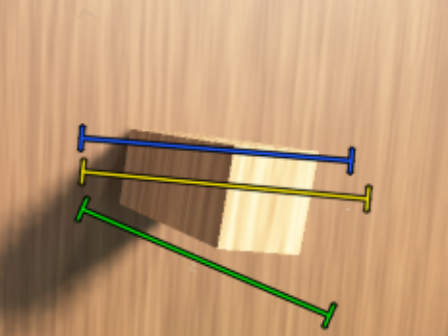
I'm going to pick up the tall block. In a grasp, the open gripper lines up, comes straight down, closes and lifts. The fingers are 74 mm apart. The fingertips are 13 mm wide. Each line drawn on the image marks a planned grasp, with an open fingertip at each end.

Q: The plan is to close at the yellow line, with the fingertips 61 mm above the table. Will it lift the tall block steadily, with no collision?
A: Yes
